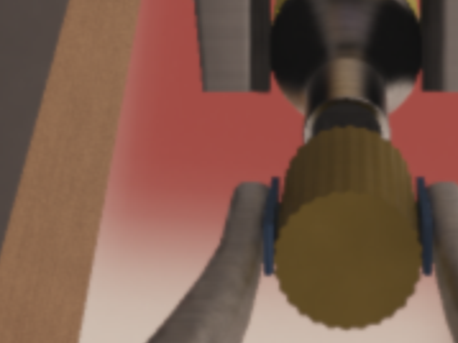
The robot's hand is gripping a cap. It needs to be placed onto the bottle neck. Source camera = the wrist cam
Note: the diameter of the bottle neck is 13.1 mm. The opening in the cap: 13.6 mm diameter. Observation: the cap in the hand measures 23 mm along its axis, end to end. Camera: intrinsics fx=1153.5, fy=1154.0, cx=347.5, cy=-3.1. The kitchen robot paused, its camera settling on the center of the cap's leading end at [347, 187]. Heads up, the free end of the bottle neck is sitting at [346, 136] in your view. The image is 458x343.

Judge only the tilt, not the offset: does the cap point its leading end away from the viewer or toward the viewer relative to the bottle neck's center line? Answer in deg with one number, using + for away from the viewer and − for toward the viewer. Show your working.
If it were straight, the cap would be seen about 29° from end-on
It's seen about 22° from end-on
Its tail end leans 29 - 22 = 7° toward the viewer, so its leading end points away from the viewer
Final answer: +7

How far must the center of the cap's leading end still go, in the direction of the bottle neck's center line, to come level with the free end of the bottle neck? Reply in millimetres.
15.7 mm

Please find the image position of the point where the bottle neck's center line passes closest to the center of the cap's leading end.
[346, 188]

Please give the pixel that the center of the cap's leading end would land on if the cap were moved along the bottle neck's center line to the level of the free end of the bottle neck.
[347, 135]
